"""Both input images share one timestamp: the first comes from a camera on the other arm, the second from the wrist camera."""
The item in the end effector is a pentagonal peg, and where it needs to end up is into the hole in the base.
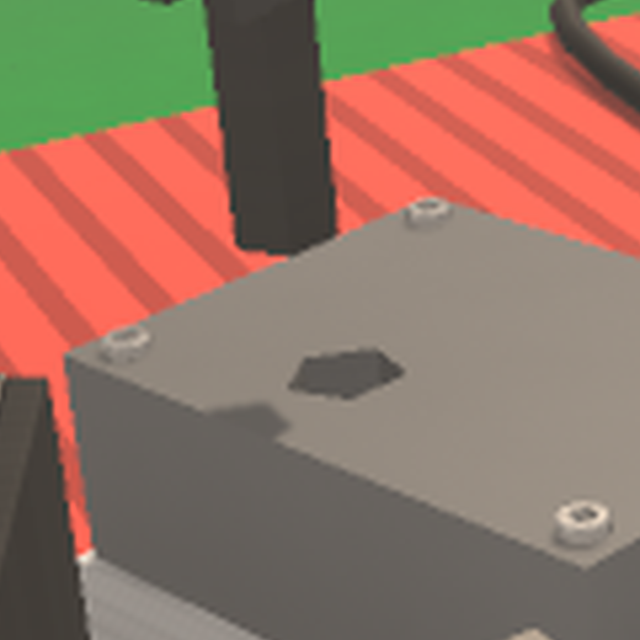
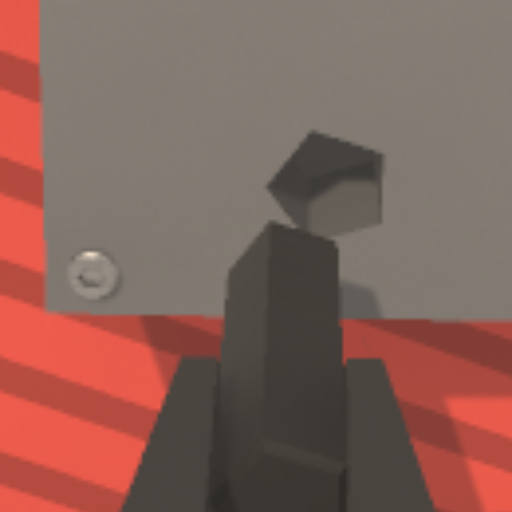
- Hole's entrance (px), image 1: (345, 373)
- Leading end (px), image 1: (286, 240)
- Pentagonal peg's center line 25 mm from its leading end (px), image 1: (261, 27)
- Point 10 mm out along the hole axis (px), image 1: (336, 292)
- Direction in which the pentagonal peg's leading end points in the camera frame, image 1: [0.08, 0.92, 0.38]
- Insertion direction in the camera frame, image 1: [0.08, 0.92, 0.38]
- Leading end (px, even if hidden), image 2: (288, 270)
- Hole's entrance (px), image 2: (330, 188)
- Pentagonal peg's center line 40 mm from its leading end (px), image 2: (284, 487)
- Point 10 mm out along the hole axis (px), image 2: (332, 224)
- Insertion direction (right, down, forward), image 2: [-0.01, -0.28, 0.96]
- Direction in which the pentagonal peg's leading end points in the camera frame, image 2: [-0.01, -0.28, 0.96]
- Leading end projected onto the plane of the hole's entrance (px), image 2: (288, 207)
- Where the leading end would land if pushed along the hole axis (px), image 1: (302, 371)
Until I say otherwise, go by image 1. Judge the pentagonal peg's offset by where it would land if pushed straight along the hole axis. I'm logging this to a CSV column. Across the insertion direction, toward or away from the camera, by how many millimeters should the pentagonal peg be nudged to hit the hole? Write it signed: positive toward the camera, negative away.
2.1
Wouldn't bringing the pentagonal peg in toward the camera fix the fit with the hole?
Yes
